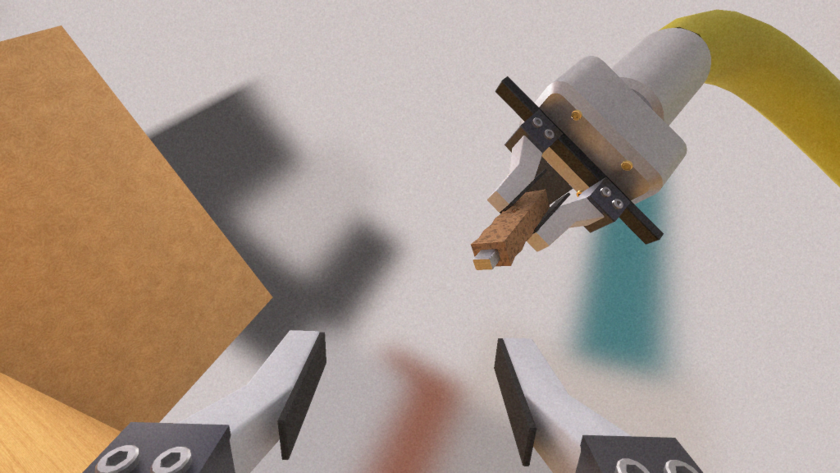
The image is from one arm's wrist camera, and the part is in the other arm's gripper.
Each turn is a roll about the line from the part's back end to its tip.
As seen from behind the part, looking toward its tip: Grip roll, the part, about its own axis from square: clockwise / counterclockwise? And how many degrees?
31° counterclockwise
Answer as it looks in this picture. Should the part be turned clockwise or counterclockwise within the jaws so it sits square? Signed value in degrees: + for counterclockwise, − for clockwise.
31
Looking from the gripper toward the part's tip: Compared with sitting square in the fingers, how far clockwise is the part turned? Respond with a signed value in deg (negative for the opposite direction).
-31
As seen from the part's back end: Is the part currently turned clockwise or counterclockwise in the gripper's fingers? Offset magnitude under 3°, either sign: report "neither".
Counterclockwise
